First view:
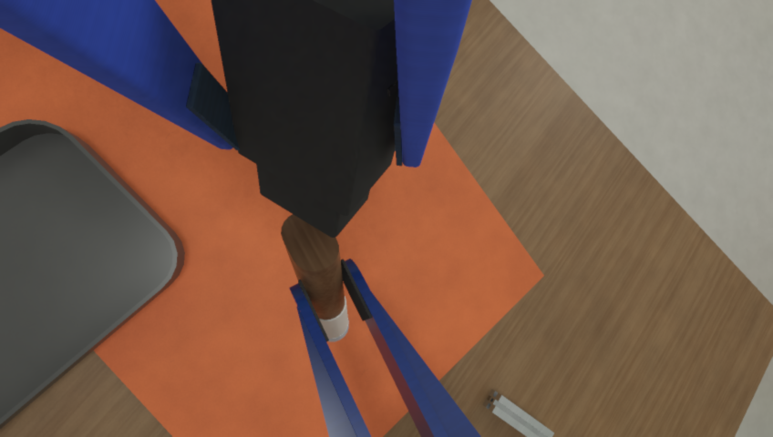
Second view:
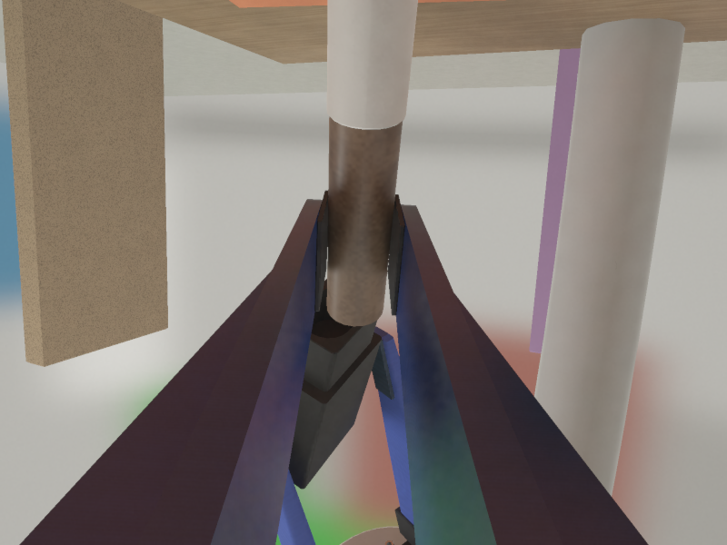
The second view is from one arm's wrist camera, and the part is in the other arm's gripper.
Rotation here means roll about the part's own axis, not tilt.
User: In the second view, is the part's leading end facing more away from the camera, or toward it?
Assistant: Toward
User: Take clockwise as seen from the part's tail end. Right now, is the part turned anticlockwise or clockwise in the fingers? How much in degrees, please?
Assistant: Clockwise, 22.9°
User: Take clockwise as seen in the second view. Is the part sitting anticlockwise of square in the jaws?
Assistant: Yes
